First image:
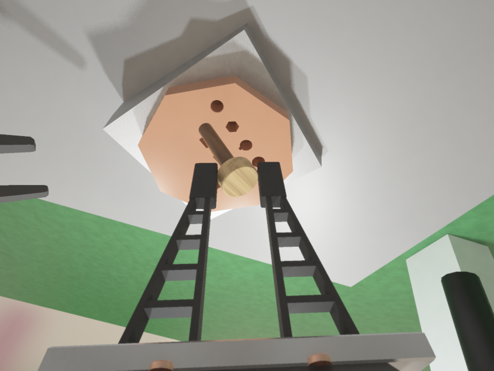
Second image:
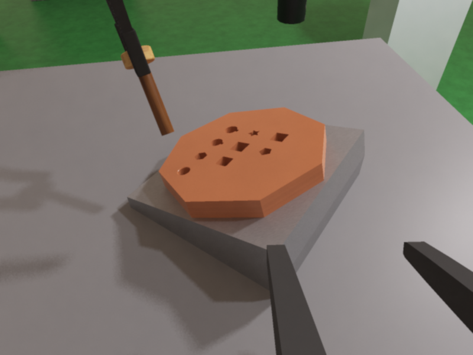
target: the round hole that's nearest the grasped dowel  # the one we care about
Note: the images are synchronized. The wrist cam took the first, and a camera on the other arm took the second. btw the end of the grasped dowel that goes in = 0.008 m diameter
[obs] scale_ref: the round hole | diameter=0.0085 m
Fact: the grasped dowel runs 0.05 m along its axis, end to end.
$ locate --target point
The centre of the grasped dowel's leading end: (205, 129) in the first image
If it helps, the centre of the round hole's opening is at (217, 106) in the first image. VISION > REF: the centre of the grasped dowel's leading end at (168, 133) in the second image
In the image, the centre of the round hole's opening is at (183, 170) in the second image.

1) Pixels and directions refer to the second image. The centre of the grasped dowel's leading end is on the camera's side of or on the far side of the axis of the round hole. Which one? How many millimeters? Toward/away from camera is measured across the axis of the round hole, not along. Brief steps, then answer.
The second image: tip at (168, 133), round hole at (183, 170)
The first image: tip at (205, 129), round hole at (217, 106)
Let g be the gap along the axis, d the offset away from the second image's camera, and s the offset to the right in the second image
s ≈ -0.7 mm
In the second image it looks 24.3 mm out along the axis: 0.85 g + 0.52 d = 24.3
In the first image it looks -5.3 mm across the axis (right is positive): 1.0 d + 0.09 s = -5.3
Solving: g = 31.8 mm, d = -5.2 mm
Final answer: camera's side, 5.2 mm
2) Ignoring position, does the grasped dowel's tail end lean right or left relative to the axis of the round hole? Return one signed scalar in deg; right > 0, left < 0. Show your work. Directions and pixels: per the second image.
Tip at (168, 133)
30 mm back along its center line: (148, 85)
If it were straight, that would be at (150, 87)
The difference has a component of 0.5 px left
At about 1.78 px/mm, that's 0.5 / 1.78 = 0.3 mm
Its tail end leans asin(0.3 / 30) = 1° that way, so its tip points right
Final answer: -1
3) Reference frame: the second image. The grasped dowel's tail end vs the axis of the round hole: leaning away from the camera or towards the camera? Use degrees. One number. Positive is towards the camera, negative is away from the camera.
-23
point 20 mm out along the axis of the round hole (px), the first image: (215, 120)
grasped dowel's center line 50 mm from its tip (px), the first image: (241, 182)
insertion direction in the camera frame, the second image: [0.22, 0.79, 0.57]
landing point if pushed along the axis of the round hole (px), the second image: (184, 175)
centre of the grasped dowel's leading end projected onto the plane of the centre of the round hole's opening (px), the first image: (209, 104)
